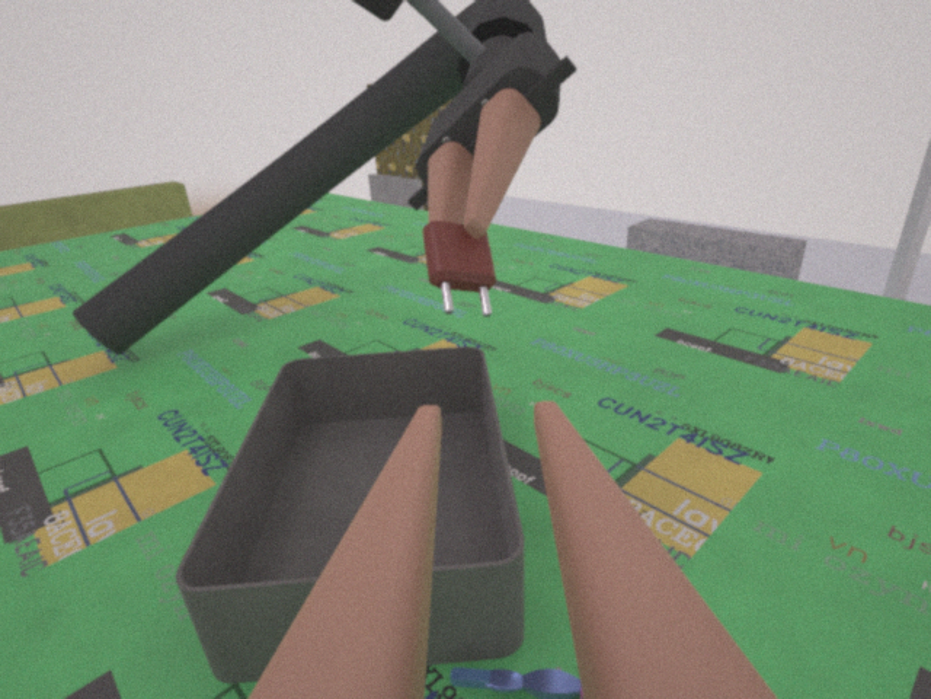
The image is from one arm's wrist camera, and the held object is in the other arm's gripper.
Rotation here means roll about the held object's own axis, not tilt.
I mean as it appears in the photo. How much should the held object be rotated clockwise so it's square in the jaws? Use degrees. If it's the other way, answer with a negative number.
22

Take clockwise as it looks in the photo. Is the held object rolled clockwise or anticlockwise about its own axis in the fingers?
anticlockwise

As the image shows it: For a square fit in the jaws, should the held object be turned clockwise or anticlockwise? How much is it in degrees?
22° clockwise

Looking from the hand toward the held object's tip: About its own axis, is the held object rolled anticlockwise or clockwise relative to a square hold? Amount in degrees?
22° clockwise
